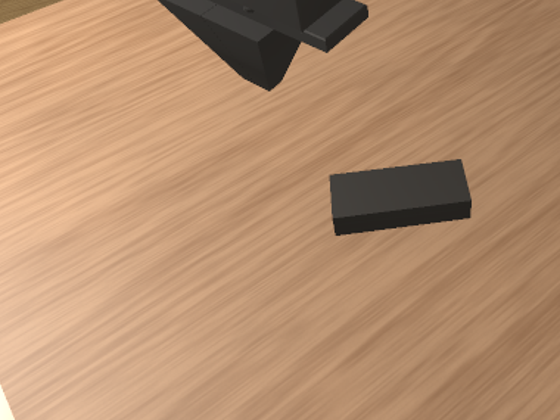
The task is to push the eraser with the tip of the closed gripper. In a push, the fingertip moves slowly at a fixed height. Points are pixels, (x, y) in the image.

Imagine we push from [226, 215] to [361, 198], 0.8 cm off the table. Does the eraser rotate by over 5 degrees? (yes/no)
no
